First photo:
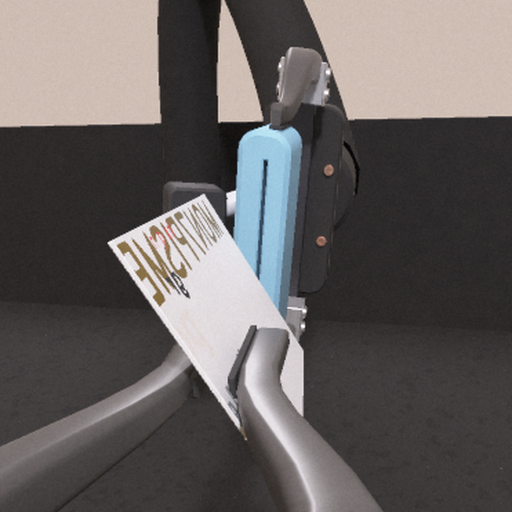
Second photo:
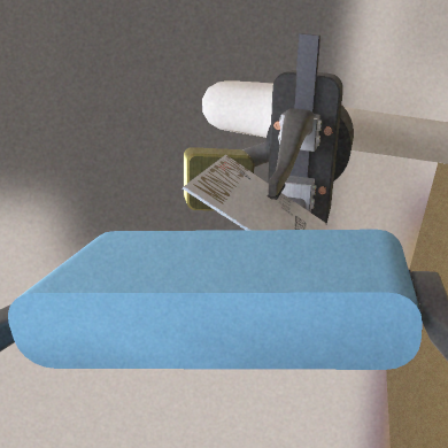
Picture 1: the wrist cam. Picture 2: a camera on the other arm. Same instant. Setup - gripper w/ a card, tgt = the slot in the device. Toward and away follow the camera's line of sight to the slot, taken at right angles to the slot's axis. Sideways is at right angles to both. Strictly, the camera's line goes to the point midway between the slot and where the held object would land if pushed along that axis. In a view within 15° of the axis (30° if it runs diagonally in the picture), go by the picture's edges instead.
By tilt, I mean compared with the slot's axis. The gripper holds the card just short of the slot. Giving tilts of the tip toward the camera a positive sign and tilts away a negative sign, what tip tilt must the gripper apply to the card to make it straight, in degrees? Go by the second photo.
-6°
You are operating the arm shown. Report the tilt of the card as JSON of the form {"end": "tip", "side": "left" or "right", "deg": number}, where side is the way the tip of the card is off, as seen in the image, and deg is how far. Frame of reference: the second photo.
{"end": "tip", "side": "right", "deg": 2}
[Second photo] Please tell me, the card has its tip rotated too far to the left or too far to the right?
Too far to the right.
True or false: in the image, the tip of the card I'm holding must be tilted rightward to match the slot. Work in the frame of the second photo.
False
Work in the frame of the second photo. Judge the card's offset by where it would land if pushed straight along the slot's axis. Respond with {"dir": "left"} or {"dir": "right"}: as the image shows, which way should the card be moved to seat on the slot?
{"dir": "left"}
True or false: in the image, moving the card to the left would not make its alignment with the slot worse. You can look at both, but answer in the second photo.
True
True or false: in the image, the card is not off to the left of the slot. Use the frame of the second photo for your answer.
True
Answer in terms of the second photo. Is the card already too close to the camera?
No
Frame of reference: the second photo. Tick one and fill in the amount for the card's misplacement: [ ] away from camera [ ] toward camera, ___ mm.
Away from camera, 0.6 mm
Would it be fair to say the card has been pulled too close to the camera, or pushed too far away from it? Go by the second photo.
pushed
